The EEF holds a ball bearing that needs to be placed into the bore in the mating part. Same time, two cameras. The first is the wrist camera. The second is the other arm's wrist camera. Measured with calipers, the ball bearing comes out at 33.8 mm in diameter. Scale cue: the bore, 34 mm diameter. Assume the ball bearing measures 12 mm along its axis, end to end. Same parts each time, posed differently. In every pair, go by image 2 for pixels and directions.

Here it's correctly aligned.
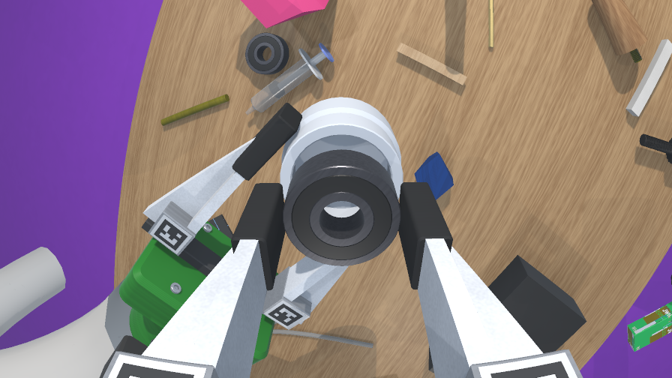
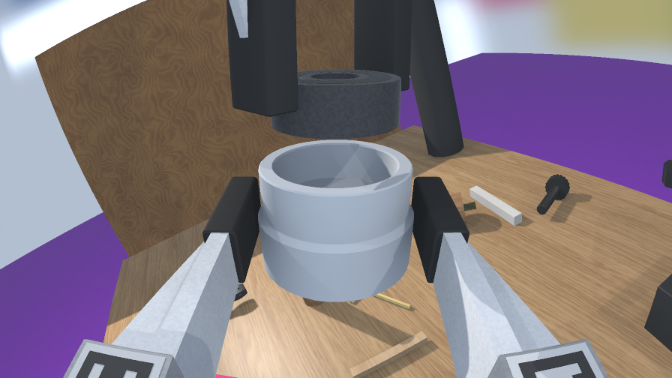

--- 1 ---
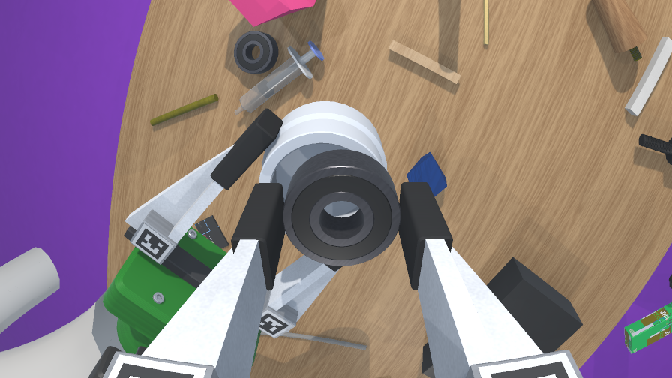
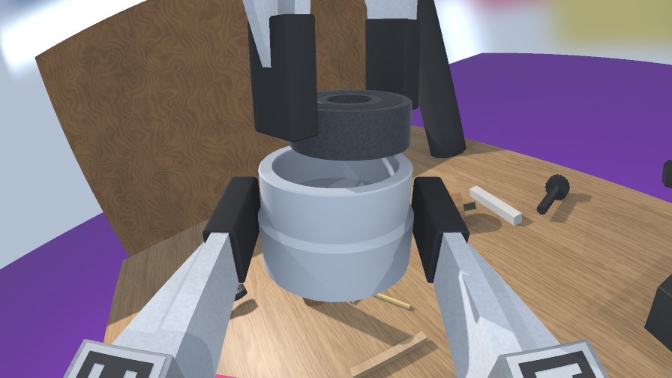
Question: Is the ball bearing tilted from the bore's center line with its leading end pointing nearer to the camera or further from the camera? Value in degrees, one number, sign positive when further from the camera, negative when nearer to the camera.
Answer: 0
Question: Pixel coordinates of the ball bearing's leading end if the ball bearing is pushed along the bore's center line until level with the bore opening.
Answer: (350, 156)

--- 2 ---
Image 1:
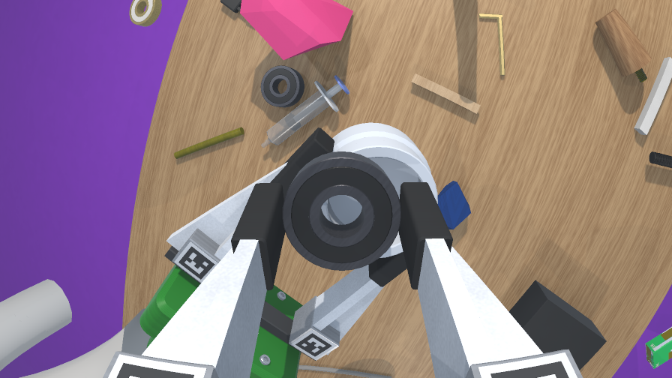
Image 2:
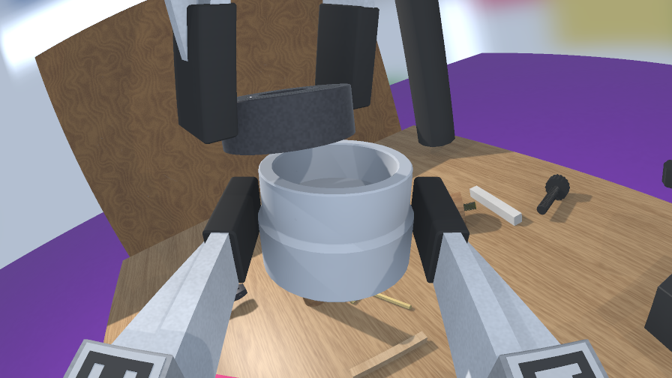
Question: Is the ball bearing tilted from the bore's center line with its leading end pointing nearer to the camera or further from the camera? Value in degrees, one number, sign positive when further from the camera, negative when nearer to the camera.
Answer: -6
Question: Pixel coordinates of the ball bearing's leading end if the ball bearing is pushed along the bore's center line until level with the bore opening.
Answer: (290, 169)

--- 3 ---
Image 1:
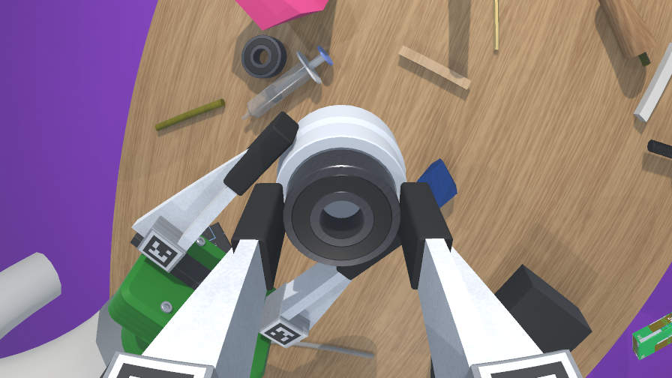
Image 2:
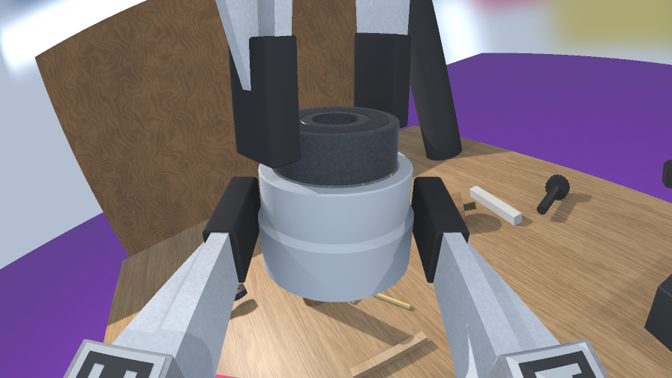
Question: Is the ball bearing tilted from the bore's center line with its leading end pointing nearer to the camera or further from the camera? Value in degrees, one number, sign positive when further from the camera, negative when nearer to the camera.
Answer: 0
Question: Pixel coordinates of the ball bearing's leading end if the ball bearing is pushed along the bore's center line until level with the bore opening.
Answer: (335, 161)

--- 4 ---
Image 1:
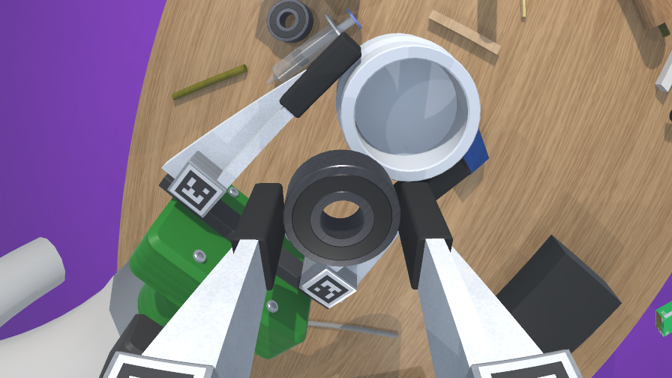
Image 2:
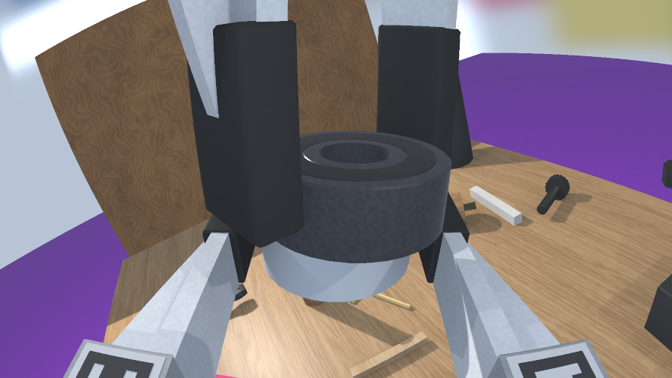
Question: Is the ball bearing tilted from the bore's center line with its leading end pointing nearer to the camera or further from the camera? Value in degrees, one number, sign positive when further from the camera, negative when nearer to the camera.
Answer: -2
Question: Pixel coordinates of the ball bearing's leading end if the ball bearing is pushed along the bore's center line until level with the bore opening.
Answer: (353, 223)

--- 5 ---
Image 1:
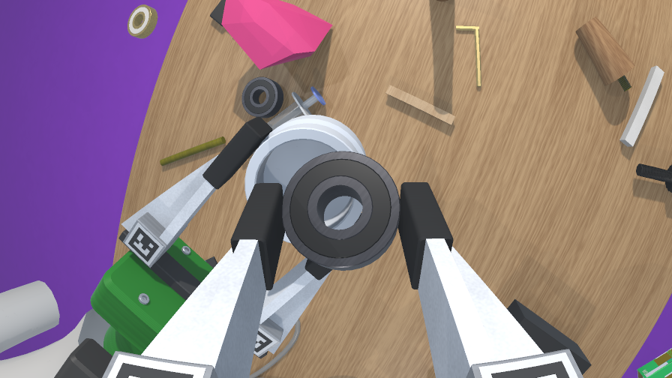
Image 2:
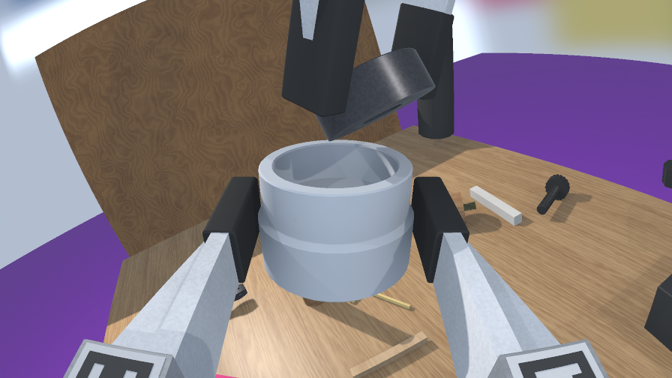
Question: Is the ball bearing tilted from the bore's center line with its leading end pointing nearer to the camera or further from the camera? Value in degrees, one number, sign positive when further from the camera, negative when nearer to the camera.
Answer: -19
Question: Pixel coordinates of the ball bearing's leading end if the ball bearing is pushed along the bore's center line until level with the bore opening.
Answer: (380, 154)
